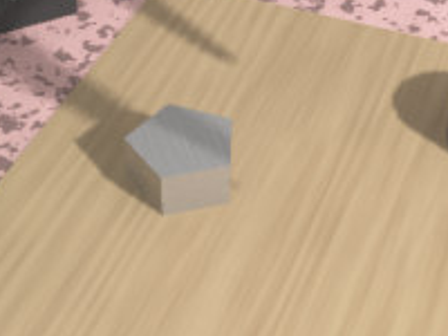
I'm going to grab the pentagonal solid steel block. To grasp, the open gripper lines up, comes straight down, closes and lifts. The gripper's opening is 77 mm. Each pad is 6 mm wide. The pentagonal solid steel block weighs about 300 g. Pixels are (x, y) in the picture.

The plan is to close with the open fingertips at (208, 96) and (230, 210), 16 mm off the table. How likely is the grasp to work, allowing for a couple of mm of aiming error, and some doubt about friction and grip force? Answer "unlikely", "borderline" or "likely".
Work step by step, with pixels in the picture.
Way in: clear.
The fingers overlap it by 7 mm from their tips.
Width at the pads: 37 mm
Once gripped, the pads press on it about 20° from head-on.
Weight: about 300 g
Center of mass: (183, 159), 16 mm horizontally from the middle of where it's gripped
The pads can hold that.
Answer: likely
